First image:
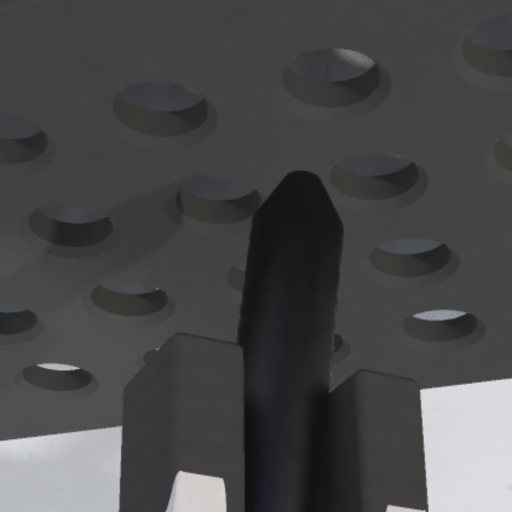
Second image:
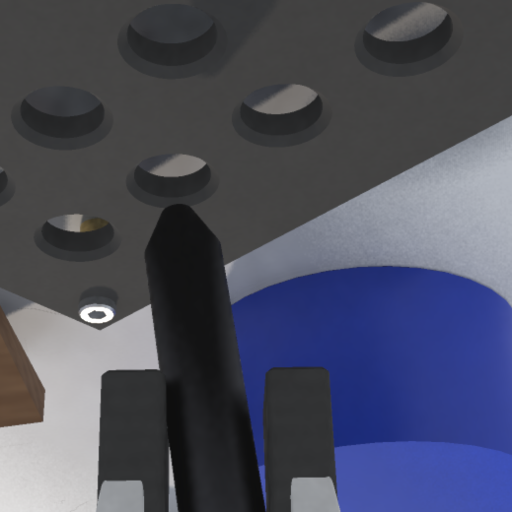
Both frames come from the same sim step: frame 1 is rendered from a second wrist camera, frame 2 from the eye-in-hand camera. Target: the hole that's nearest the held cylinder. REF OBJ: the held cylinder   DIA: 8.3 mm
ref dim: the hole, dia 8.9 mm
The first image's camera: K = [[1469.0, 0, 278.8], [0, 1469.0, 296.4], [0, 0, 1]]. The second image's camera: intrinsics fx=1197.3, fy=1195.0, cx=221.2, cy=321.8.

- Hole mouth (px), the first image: (331, 86)
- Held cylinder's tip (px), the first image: (302, 181)
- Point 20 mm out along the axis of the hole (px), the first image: (334, 277)
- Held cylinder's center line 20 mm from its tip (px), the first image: (281, 376)
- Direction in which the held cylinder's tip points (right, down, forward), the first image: [0.10, -0.85, 0.52]
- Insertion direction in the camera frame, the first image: [0.01, -0.87, 0.49]
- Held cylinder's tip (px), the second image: (177, 213)
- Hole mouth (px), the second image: (172, 182)
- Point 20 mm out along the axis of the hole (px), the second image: (176, 334)
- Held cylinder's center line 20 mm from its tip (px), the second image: (201, 375)
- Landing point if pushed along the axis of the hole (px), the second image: (175, 156)
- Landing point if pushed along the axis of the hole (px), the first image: (302, 113)

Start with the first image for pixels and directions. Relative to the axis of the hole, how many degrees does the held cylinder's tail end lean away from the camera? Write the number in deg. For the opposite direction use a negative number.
-2

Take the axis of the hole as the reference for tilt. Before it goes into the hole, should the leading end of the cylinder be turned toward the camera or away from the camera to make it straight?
toward

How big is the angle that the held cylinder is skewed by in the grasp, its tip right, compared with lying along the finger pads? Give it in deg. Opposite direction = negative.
7

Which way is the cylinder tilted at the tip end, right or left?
Right

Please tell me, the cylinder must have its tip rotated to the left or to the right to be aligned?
To the left.

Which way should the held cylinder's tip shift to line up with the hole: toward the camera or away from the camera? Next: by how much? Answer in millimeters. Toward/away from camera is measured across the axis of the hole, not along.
4.1 mm toward

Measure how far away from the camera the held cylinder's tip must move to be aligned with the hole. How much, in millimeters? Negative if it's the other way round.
-4.1

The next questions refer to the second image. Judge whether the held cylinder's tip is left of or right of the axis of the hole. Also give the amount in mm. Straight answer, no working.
0.4 mm right
